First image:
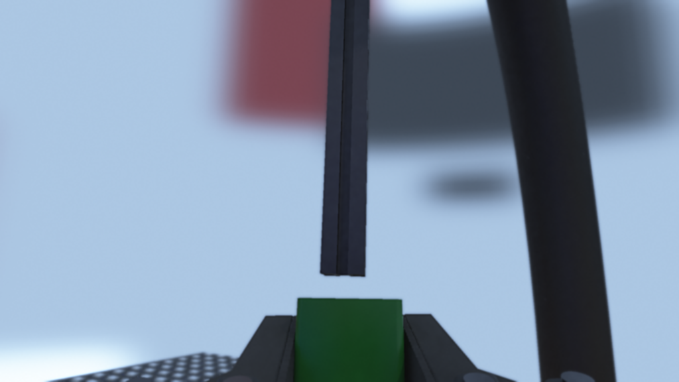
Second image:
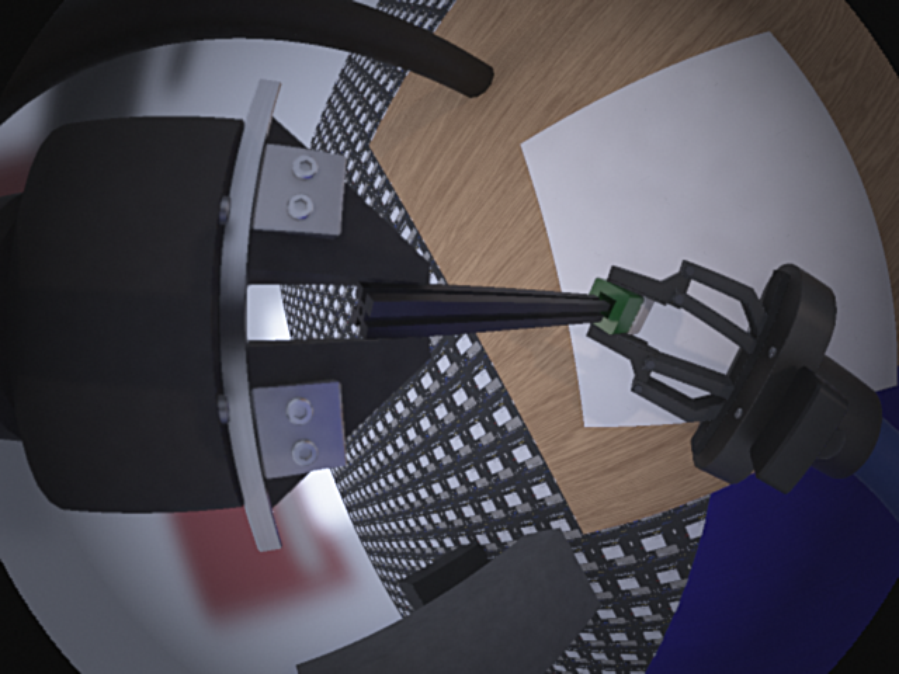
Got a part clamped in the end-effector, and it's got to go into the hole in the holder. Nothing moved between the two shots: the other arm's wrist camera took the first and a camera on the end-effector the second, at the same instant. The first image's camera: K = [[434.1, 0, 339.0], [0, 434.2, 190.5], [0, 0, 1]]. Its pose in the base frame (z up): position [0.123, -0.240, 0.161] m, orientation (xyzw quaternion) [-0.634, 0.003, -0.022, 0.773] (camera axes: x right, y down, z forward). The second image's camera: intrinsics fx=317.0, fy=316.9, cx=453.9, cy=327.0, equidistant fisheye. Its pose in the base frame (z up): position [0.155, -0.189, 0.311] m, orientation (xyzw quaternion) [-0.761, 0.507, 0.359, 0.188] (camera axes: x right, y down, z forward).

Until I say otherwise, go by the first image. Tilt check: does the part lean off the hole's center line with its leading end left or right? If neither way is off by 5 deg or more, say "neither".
neither

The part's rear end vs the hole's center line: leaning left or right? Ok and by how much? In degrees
1 deg right

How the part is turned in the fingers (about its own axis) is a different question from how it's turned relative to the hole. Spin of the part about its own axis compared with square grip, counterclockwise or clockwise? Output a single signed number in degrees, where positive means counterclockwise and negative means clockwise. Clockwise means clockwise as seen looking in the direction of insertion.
-32

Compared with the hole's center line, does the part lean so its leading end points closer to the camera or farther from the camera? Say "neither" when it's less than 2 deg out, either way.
farther

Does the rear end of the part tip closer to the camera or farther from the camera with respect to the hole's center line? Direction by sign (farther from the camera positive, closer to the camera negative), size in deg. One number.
-4

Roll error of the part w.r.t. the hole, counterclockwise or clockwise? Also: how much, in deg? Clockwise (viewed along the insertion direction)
2 deg clockwise

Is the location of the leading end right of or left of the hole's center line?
left

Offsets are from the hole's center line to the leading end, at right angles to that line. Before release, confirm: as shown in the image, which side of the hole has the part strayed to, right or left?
Left
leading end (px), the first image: (343, 275)
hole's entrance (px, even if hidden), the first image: (350, 302)
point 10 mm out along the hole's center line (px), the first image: (351, 259)
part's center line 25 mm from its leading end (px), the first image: (346, 172)
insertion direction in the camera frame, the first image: [-0.02, 0.95, -0.32]
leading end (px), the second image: (597, 308)
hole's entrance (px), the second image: (604, 305)
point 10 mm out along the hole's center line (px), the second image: (594, 304)
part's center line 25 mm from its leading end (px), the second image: (574, 308)
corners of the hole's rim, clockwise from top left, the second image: (600, 290), (616, 300), (607, 319), (591, 309)
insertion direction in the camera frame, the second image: [0.81, -0.02, 0.58]
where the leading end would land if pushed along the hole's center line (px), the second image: (603, 308)
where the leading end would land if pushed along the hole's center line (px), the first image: (343, 302)
